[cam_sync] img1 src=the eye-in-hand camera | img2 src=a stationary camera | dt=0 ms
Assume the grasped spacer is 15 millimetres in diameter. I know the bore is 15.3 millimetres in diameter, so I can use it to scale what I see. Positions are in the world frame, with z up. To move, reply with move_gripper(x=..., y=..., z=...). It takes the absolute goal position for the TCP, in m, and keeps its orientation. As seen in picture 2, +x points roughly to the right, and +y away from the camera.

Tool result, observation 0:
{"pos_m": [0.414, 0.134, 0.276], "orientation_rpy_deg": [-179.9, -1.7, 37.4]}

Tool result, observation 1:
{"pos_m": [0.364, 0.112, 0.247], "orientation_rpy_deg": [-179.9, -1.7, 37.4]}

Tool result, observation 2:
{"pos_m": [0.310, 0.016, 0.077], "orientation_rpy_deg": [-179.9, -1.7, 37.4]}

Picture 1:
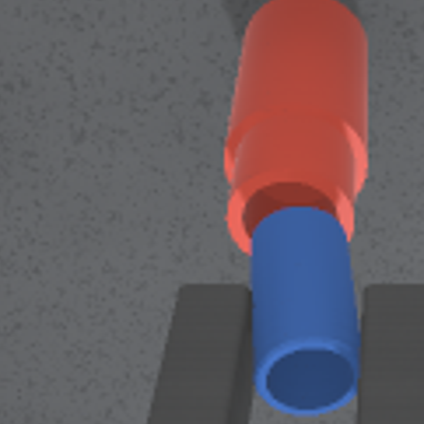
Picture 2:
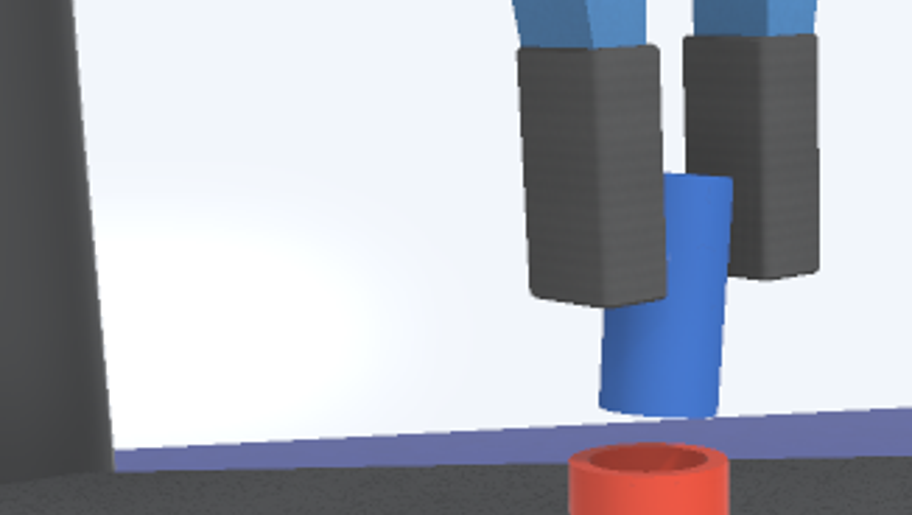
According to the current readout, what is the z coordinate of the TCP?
0.077 m

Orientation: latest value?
[-179.9, -1.7, 37.4]
